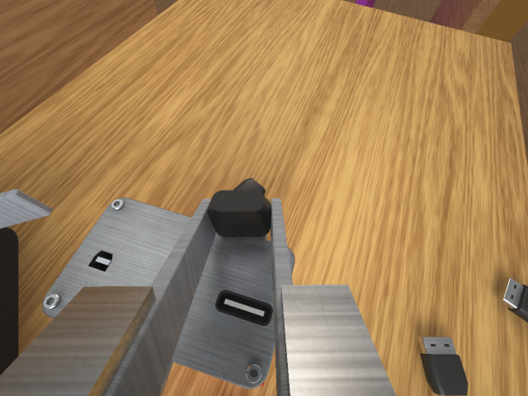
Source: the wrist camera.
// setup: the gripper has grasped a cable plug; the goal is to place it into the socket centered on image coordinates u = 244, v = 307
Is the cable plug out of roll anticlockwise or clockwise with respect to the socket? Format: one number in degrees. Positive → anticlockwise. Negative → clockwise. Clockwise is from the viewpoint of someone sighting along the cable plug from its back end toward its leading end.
+16.8
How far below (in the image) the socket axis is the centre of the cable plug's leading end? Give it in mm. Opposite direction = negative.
-32
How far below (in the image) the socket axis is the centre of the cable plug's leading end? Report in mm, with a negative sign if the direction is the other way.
-32
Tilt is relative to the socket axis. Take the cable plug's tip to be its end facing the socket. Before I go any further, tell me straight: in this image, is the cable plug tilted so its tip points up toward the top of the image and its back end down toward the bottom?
No
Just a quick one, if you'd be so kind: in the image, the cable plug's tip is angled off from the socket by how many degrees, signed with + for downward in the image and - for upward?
+3.9°
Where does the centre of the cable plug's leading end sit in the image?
(244, 234)
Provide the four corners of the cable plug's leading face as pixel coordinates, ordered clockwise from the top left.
(222, 228), (267, 228), (267, 240), (221, 240)
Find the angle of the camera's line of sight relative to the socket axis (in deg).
3.9
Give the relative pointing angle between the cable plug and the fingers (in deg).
55.9
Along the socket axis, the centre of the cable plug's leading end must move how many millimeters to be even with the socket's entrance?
Unclear from nearly end-on: roughly 0 to 9 mm. A side view would help.
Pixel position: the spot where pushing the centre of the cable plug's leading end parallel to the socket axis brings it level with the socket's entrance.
(244, 234)
